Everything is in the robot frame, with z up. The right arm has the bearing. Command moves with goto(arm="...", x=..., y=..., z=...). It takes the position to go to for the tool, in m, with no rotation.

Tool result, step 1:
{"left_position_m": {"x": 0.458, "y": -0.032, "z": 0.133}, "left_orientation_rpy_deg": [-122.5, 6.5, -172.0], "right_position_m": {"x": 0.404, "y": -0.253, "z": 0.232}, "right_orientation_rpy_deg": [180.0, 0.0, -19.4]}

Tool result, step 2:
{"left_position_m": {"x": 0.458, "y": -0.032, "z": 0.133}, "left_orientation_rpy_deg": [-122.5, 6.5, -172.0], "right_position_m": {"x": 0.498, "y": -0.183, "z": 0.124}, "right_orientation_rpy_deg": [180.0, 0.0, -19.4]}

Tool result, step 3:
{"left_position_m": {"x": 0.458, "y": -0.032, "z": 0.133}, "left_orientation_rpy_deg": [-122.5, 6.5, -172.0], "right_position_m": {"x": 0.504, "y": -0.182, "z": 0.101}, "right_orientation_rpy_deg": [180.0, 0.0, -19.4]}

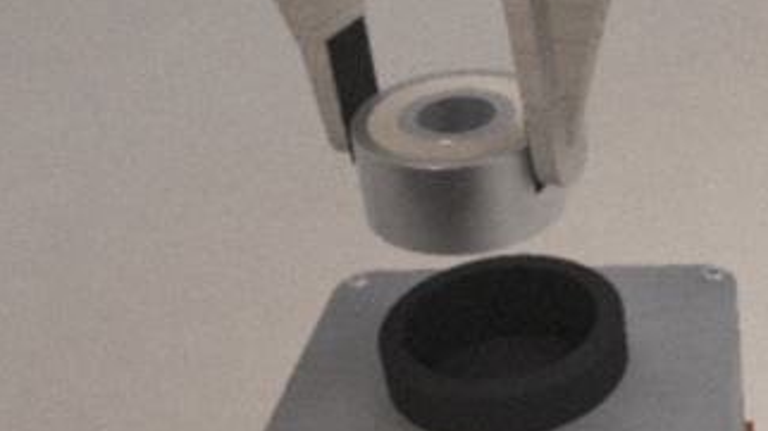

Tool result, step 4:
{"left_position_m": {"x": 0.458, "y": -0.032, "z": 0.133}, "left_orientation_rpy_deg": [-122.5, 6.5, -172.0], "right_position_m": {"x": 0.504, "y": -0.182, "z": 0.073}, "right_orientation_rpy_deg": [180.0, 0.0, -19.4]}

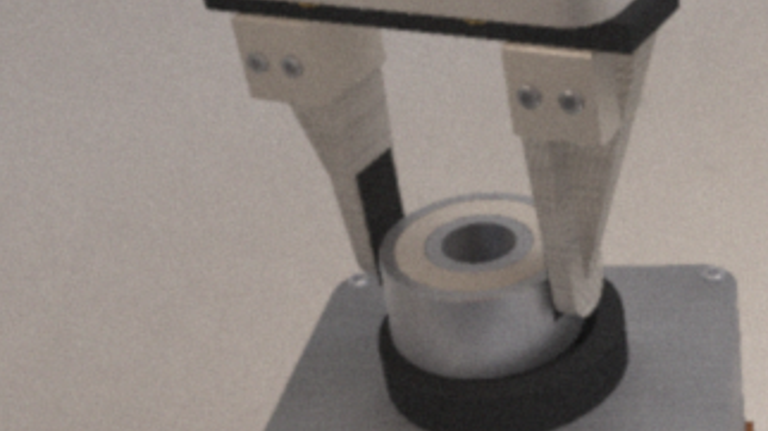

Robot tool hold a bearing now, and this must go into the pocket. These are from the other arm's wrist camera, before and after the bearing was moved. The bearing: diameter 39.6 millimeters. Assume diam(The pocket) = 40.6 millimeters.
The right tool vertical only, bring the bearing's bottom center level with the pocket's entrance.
goto(arm="right", x=0.504, y=-0.182, z=0.072)

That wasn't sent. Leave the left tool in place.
goto(arm="left", x=0.458, y=-0.032, z=0.133)
